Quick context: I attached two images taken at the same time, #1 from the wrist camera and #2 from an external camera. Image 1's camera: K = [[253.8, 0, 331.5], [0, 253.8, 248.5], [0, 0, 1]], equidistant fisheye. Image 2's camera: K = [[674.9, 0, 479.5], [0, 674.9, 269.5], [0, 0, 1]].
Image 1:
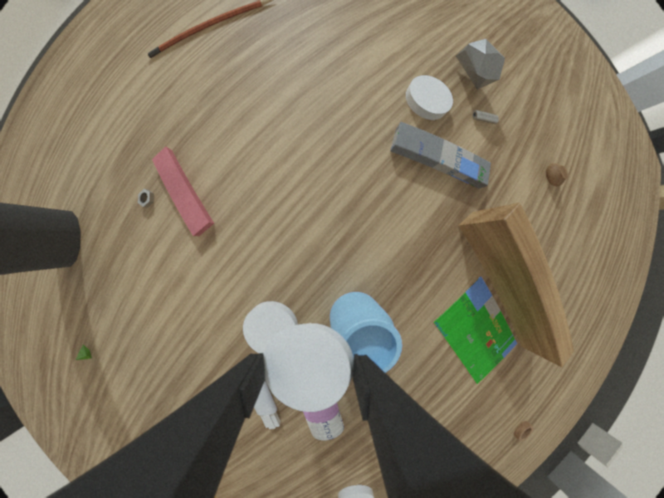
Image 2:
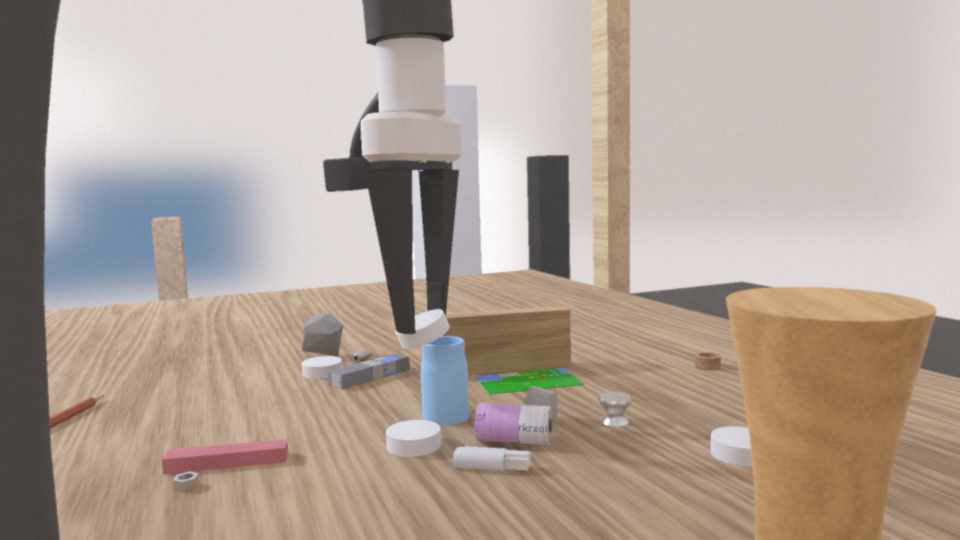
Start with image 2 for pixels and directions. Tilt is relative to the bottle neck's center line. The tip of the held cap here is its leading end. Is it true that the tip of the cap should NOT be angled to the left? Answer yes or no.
no
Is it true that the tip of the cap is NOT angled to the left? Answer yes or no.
yes
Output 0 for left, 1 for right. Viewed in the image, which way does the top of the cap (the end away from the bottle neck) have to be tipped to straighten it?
1
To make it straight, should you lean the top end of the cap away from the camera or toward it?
away
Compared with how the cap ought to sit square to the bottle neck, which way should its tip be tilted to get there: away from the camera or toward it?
Toward it
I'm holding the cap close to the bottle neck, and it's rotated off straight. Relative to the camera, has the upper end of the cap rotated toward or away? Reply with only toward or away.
toward
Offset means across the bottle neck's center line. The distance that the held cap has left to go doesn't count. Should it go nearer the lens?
No
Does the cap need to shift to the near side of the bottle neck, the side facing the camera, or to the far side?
far
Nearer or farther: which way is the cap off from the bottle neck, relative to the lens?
Nearer
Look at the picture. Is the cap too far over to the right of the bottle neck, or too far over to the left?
left
